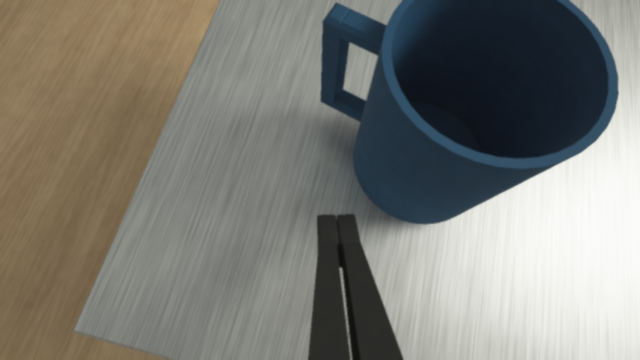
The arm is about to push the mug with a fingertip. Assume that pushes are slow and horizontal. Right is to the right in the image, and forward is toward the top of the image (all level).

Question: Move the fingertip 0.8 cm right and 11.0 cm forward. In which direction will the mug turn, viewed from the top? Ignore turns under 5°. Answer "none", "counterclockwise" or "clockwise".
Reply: clockwise

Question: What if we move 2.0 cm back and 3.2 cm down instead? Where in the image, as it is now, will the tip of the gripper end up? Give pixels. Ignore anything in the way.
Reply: [332, 273]
